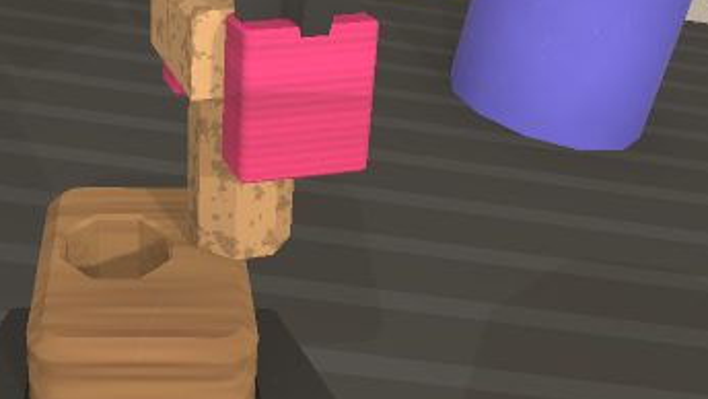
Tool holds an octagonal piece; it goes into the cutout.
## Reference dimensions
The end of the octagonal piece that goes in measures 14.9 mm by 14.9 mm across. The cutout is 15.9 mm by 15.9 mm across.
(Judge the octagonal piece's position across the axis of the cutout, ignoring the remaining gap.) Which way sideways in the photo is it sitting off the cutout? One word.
right
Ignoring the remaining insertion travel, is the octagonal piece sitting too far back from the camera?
Yes.
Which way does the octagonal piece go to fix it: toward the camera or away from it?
Toward the camera, 3.4 mm.
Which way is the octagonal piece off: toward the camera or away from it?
Away from the camera, 3.4 mm.
